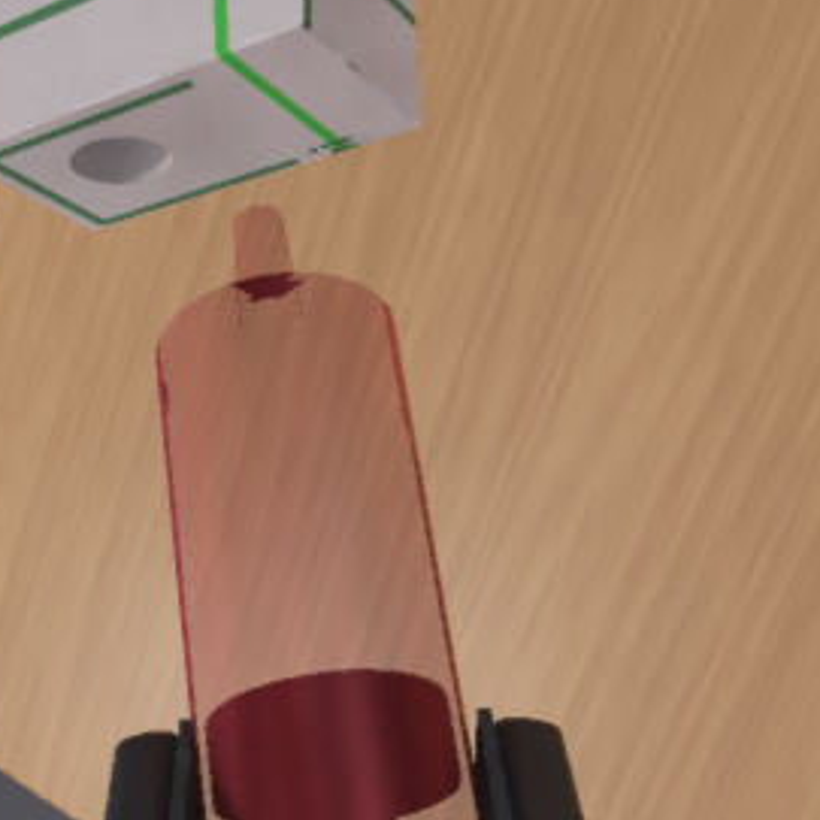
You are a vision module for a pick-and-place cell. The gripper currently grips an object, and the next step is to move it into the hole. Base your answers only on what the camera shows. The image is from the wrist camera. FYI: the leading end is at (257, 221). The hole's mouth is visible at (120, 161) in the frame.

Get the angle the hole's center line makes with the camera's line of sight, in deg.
64

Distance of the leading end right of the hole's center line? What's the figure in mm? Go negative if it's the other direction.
+12

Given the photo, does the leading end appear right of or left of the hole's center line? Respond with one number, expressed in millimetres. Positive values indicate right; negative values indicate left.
+12

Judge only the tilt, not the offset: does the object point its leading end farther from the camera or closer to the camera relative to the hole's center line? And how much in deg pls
15° farther

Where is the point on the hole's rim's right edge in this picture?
(172, 159)

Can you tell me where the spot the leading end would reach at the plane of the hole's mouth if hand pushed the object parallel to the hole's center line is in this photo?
(254, 136)

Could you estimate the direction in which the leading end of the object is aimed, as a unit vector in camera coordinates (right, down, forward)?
[-0.08, -0.91, 0.41]

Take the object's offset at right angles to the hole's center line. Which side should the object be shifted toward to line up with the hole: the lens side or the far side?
the far side

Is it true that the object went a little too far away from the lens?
No

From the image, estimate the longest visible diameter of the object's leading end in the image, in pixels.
49

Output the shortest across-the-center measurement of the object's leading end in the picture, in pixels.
31

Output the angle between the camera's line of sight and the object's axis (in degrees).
51

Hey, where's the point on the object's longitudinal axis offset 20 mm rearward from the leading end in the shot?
(285, 424)
